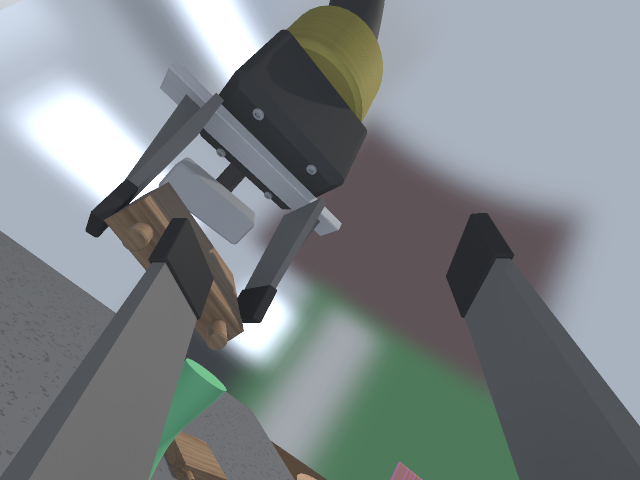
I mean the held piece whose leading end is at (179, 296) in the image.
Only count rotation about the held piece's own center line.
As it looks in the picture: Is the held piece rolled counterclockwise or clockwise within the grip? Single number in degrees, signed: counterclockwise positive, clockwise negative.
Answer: -19
